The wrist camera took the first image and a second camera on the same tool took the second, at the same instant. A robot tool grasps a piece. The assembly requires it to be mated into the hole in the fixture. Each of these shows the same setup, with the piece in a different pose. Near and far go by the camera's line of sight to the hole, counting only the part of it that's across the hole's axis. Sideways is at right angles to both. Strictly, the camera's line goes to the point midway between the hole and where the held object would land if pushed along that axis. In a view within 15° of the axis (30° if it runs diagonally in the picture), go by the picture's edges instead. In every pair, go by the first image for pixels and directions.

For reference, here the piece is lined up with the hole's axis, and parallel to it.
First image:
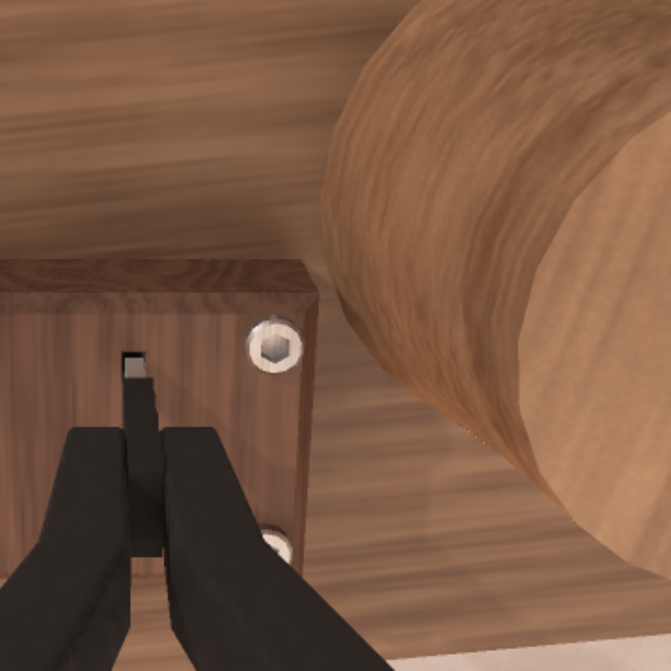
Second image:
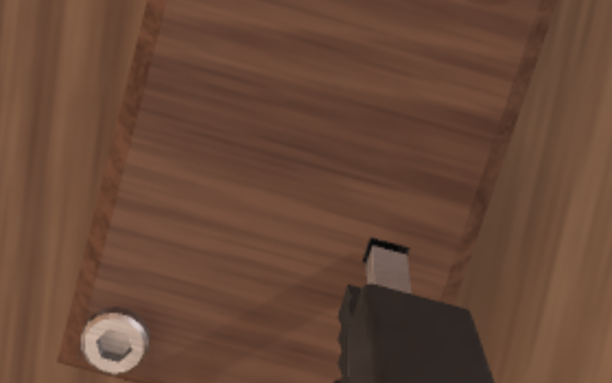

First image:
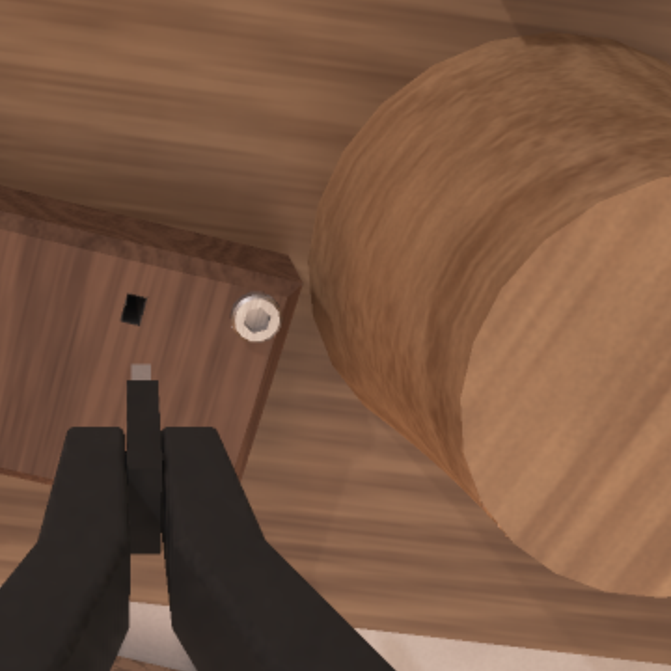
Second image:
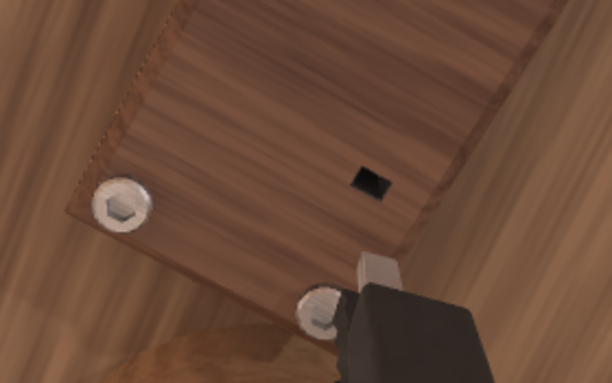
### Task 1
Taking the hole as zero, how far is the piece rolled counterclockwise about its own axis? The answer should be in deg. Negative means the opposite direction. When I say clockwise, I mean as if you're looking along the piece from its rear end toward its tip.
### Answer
+14
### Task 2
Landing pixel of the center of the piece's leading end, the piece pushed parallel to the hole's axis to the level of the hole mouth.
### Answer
(134, 309)
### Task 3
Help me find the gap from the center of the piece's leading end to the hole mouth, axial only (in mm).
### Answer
26 mm

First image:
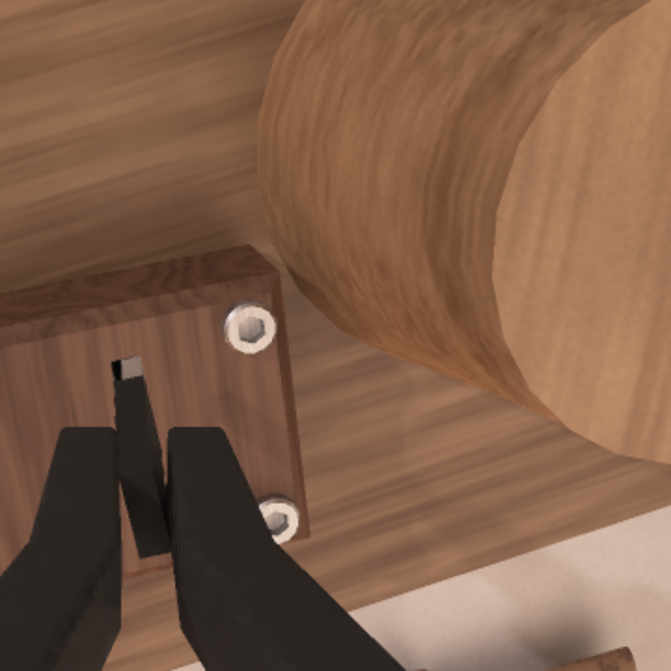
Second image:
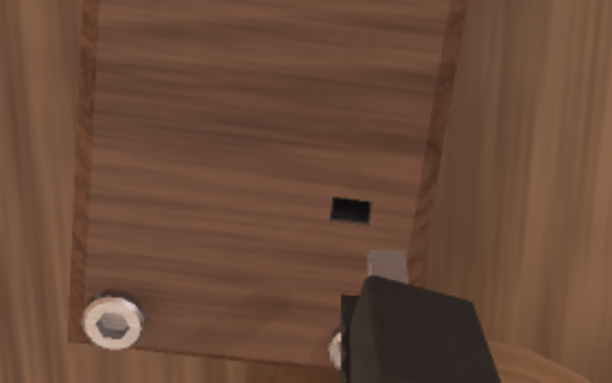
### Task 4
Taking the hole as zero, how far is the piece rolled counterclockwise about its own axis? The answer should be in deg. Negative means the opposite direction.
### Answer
+5
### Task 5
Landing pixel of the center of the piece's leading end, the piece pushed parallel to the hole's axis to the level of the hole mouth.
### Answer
(120, 346)
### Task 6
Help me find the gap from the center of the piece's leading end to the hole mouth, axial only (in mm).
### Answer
9 mm

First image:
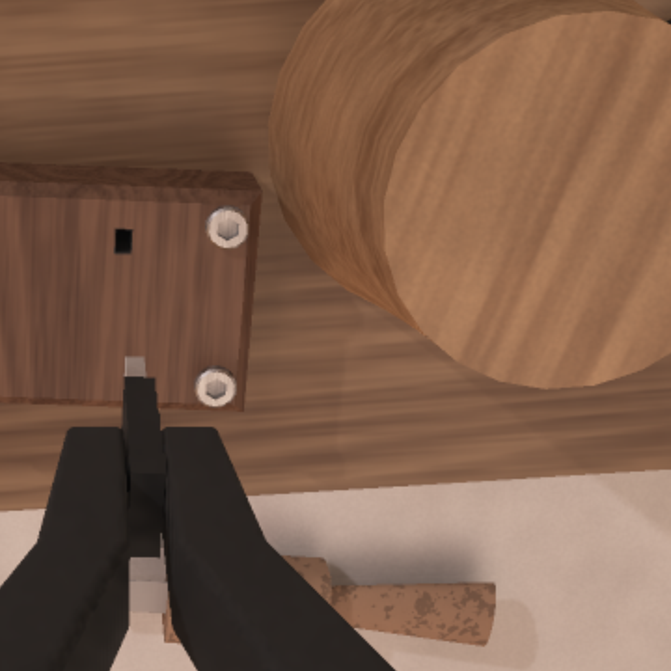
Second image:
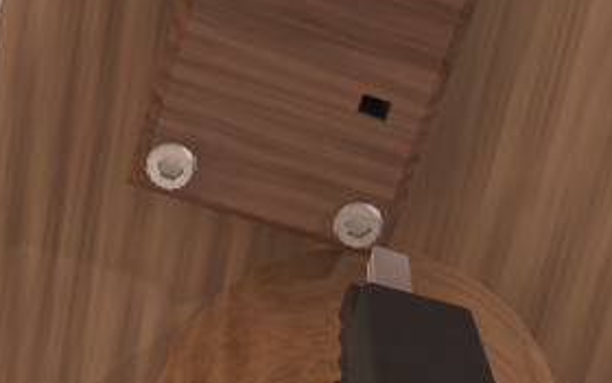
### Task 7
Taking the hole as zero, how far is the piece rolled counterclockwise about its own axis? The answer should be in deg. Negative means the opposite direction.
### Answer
0
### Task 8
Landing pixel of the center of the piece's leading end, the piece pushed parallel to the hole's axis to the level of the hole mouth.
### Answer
(123, 241)
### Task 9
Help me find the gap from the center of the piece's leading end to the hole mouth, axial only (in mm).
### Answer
58 mm
